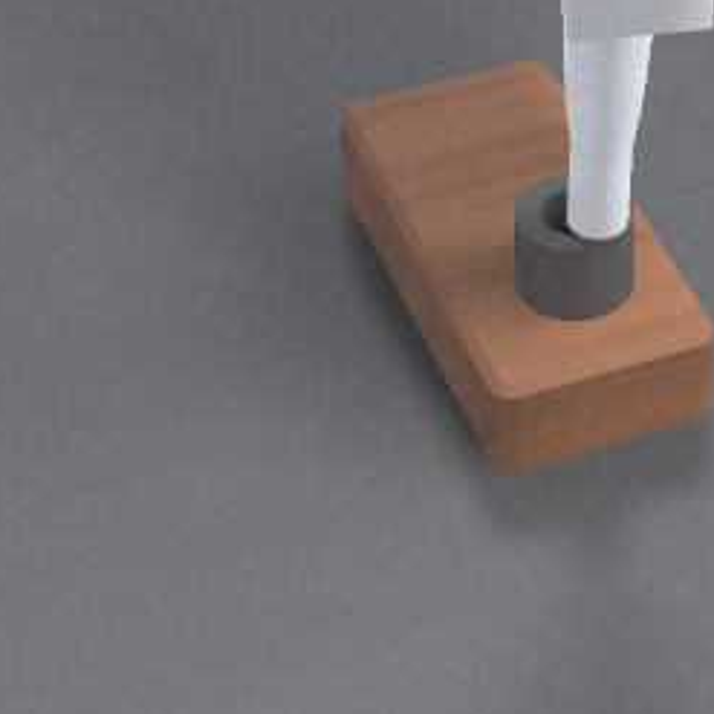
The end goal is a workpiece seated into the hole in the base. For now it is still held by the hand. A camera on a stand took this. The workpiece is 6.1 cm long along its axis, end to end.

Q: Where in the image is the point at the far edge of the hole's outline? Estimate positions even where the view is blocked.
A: [574, 189]
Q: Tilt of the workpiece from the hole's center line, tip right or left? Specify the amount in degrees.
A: 3° left
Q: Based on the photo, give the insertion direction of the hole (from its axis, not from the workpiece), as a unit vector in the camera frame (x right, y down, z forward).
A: [-0.02, 0.78, 0.62]
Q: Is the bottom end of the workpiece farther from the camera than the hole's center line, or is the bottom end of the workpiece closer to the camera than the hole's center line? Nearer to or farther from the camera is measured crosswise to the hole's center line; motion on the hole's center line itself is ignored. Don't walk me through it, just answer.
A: Closer
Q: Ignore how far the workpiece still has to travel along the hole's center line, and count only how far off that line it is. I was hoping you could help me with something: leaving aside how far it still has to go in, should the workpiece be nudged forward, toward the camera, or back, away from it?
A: back
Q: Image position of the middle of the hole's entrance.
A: [574, 211]
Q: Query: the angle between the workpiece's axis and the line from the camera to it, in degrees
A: 53
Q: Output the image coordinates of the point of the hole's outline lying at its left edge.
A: [540, 211]
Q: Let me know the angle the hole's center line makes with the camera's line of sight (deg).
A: 50
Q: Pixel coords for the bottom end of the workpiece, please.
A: [597, 221]
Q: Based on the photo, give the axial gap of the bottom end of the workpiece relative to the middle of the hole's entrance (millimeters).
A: 2
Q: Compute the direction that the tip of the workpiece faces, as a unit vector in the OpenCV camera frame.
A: [-0.06, 0.82, 0.57]
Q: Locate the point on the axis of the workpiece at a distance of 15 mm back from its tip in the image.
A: [602, 126]
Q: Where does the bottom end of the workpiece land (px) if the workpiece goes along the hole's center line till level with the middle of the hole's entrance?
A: [597, 235]
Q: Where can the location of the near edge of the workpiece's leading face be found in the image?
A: [597, 240]
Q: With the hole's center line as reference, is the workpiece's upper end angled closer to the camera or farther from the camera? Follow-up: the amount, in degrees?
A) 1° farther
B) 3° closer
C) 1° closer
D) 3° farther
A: D
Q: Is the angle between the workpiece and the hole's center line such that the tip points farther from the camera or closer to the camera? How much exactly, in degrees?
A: 3° closer
